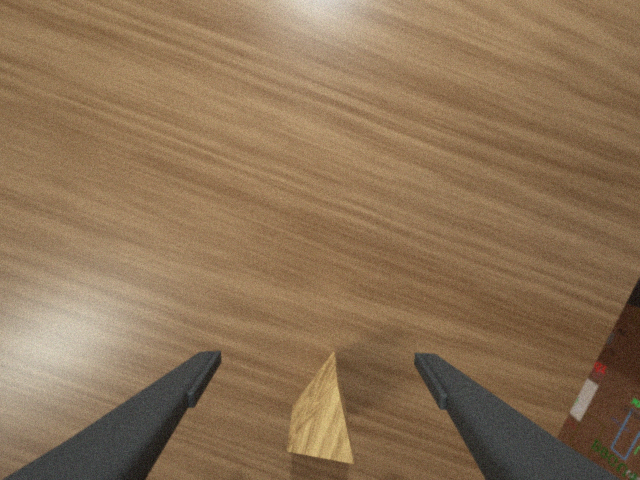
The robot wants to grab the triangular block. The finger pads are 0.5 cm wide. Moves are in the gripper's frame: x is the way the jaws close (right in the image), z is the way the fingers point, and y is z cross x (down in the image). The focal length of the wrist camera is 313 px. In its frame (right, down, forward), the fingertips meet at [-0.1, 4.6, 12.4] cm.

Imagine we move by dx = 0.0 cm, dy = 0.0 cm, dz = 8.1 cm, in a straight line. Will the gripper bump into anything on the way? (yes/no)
yes

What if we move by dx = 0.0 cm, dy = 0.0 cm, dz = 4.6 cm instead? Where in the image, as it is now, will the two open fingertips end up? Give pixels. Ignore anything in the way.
[247, 314] and [388, 315]

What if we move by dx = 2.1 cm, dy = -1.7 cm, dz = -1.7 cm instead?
[267, 333] and [494, 335]

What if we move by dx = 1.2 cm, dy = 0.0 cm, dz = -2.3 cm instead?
[236, 391] and [470, 393]

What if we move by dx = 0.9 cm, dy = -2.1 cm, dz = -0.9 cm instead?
[235, 315] and [448, 317]

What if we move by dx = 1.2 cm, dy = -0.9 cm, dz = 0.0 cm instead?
[250, 334] and [444, 335]

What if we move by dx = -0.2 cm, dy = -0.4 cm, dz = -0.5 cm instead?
[210, 353] and [412, 355]

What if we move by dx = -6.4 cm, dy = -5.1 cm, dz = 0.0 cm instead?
[44, 226] and [248, 228]
